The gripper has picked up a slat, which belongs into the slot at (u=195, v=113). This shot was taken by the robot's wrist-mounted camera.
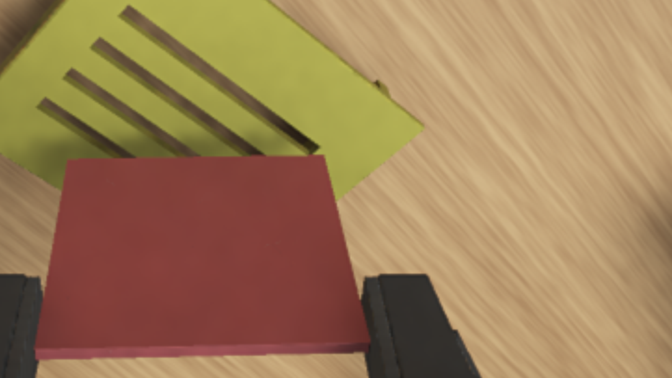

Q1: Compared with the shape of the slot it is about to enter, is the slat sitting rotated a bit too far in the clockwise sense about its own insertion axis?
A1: No

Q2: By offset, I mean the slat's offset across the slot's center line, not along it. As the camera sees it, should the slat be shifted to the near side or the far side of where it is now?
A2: the near side

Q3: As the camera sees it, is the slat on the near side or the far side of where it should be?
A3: the far side

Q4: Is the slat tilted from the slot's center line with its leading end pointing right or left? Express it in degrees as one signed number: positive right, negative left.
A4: -1

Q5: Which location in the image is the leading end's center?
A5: [196, 161]

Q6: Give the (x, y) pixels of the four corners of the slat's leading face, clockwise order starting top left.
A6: [67, 158], [324, 154], [323, 163], [68, 167]

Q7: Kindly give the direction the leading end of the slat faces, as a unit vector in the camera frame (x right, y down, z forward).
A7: [-0.03, -0.55, 0.84]

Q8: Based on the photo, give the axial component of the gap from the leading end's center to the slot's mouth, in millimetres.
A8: 9.9 mm

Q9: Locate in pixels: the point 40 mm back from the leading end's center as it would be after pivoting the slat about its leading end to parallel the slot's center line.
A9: [198, 330]

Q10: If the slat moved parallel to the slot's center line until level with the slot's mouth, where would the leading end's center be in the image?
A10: [196, 129]
